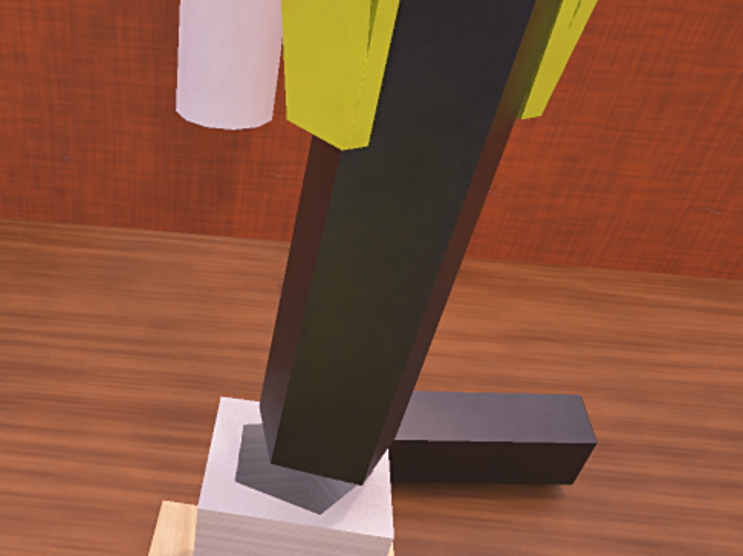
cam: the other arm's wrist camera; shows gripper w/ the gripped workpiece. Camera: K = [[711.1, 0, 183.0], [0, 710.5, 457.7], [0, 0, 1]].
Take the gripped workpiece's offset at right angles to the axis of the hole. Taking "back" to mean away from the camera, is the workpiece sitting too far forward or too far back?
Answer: too far forward
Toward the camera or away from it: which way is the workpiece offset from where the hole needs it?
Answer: Toward
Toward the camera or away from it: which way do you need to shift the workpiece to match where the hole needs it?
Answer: Away
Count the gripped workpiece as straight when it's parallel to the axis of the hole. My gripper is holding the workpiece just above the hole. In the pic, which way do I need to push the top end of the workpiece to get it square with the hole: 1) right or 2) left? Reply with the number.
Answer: 2
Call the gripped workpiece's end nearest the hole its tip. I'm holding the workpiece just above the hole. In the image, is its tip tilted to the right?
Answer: No
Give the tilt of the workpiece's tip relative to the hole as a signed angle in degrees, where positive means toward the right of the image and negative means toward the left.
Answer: -2°
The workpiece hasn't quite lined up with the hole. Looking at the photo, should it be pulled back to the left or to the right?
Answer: It should be pulled back to the left.
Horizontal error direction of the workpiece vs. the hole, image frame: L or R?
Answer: R
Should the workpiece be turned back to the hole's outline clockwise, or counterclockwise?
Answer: clockwise
